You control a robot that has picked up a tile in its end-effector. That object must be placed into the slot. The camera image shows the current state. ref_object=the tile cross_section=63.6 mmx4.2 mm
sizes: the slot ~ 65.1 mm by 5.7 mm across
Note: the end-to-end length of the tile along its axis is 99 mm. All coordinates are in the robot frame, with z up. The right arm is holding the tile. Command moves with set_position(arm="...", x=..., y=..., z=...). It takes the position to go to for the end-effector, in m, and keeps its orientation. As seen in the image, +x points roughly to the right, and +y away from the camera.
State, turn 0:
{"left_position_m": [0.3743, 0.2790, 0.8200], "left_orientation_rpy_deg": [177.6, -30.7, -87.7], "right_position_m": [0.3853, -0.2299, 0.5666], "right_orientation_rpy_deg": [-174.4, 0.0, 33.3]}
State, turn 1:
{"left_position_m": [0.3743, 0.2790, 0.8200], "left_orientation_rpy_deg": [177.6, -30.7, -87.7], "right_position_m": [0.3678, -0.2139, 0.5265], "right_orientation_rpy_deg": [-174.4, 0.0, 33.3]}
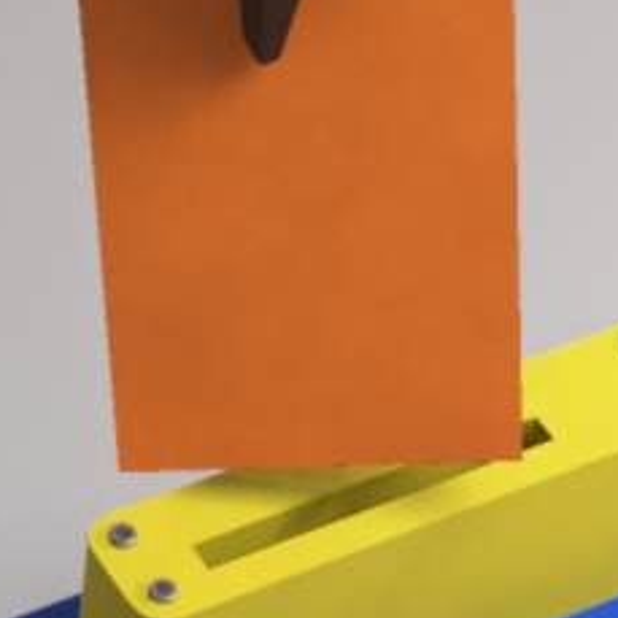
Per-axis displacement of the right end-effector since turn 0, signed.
[-0.0175, 0.0160, -0.0401]
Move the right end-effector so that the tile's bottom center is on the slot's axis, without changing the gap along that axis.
set_position(arm="right", x=0.3775, y=-0.2117, z=0.5265)
